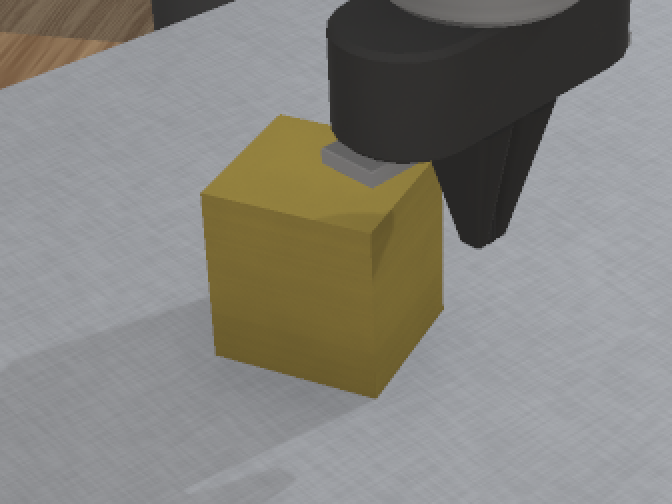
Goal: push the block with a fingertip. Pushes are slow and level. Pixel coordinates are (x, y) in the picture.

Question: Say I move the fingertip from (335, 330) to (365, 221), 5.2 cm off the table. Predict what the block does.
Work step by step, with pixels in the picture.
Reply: In the picture, it goes mostly up.
The center of mass is at (327, 253). Projected to the push's height, it's at (325, 213).
The push's line passes right of the center of mass.
Pushing up, right of the center of mass, turns it counterclockwise.
Answer: It slides, and turns counterclockwise by about 35° (seen from above).
